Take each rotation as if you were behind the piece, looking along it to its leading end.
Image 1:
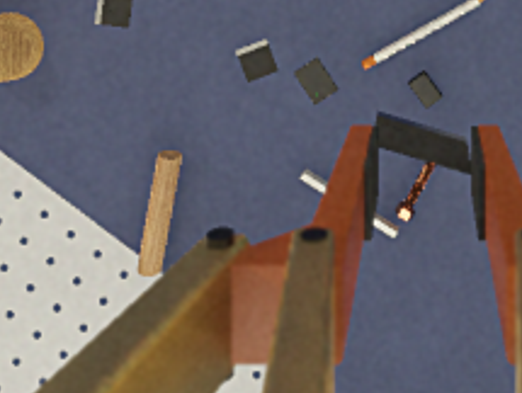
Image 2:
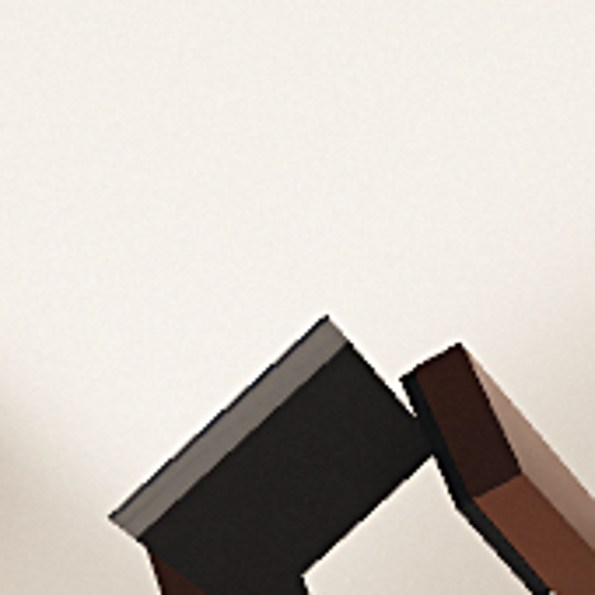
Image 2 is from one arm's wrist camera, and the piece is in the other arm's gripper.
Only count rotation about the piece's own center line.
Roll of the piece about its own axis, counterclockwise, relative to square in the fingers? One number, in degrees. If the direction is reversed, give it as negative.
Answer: -17

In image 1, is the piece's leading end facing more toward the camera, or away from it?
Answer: away
